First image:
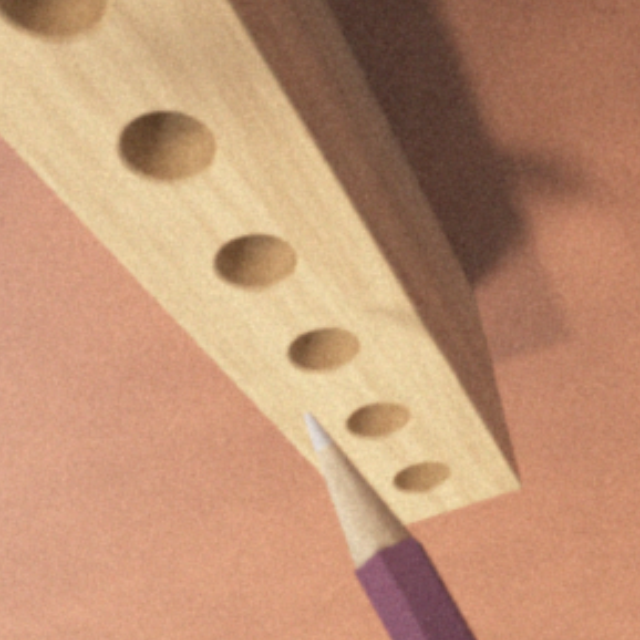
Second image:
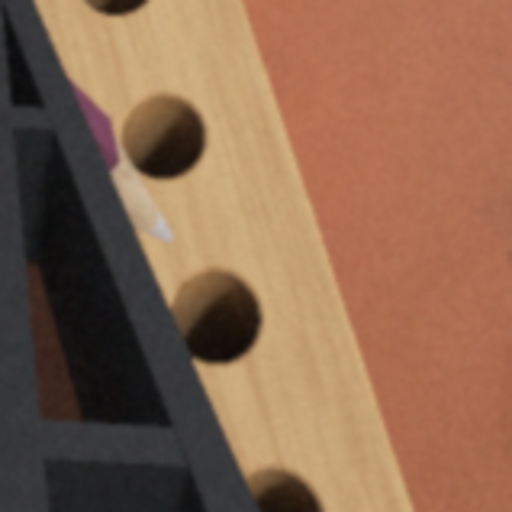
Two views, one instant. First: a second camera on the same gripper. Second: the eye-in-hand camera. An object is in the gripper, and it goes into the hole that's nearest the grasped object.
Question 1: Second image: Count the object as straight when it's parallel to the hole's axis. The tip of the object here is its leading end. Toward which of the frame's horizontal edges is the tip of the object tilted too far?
Toward the bottom edge
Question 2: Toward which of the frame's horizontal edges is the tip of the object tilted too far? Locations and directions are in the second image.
Toward the bottom edge
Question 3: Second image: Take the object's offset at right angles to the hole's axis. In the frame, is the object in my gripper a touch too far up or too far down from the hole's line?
up
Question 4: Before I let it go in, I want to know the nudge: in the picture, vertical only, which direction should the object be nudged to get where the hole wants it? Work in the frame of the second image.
Down
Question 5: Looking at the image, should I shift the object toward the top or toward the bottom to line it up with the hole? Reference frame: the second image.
Shift it toward the bottom of the image.
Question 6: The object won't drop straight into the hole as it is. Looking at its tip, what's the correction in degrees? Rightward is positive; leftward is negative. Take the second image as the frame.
-17°
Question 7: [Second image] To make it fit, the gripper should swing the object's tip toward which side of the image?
Left
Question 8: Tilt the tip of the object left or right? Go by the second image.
Left
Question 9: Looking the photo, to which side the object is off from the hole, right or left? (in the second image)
Left
